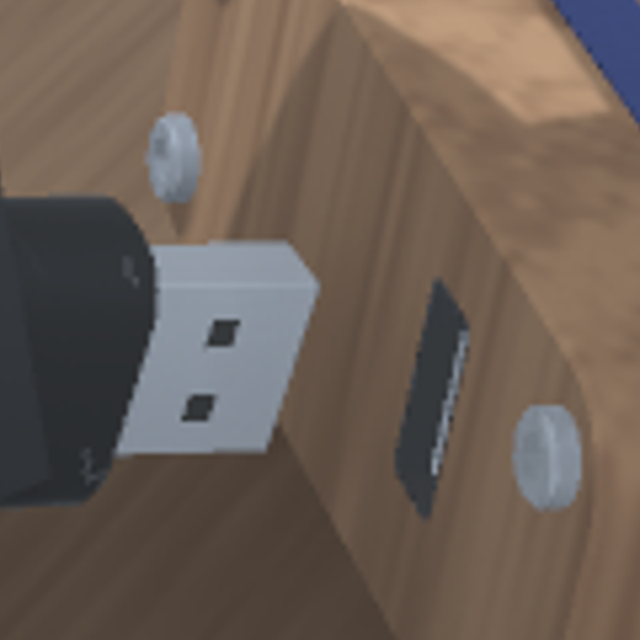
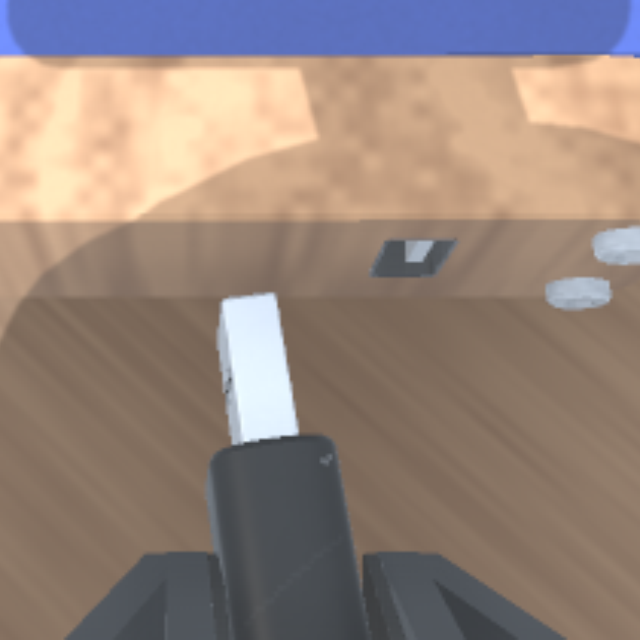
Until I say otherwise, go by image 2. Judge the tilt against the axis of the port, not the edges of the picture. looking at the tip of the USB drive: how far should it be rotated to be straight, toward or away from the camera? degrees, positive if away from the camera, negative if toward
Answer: -4°
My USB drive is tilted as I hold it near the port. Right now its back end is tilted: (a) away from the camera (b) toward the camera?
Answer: b
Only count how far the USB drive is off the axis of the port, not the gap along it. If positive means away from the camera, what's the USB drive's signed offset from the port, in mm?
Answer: +4.4 mm
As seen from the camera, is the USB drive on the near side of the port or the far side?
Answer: far
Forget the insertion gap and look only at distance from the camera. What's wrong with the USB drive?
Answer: Too far from the camera.
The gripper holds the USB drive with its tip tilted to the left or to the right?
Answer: The tip is tilted to the left.
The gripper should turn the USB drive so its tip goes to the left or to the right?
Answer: So the tip goes to the right.
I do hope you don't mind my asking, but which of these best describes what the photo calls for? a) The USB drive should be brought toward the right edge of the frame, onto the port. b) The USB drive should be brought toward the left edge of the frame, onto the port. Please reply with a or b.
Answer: a
